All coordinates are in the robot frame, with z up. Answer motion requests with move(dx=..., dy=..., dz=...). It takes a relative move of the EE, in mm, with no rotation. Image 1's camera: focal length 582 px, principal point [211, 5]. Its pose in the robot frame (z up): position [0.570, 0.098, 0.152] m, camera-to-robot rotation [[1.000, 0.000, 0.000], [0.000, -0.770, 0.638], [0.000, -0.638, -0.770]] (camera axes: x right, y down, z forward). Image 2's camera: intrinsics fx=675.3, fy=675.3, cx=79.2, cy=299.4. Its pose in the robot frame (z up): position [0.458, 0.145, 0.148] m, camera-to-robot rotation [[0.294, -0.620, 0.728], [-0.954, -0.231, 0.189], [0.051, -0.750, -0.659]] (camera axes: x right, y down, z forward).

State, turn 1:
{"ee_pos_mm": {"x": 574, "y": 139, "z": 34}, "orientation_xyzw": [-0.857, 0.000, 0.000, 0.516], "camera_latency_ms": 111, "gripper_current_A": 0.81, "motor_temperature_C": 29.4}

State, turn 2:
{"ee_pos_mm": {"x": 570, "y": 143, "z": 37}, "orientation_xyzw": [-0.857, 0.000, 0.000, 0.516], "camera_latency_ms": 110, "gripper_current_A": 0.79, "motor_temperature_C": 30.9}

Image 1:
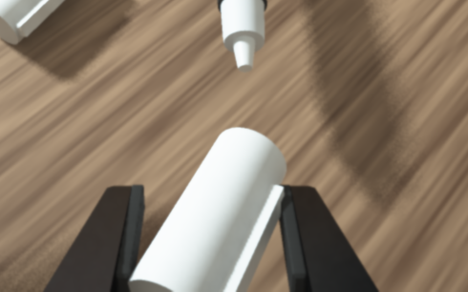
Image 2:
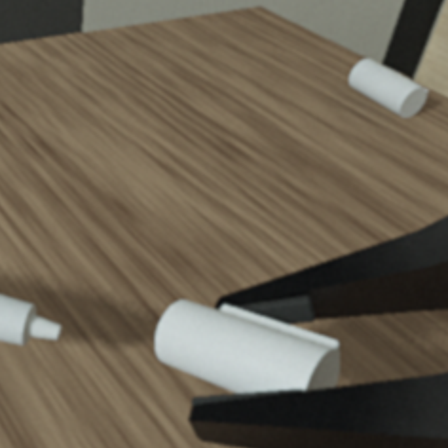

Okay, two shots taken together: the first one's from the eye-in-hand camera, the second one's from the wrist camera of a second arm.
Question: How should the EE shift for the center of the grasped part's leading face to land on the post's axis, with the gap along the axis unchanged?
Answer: move(dx=0, dy=0, dz=-10)
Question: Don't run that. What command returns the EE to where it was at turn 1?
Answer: move(dx=4, dy=-4, dz=-3)
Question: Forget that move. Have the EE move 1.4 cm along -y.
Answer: move(dx=0, dy=-14, dz=0)
